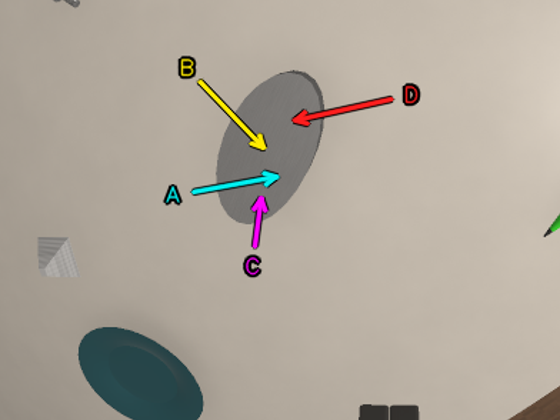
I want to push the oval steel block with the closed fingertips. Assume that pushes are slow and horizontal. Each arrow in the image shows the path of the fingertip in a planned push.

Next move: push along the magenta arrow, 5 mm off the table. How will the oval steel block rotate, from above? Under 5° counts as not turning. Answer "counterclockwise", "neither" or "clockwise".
neither

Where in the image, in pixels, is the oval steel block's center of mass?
(268, 149)
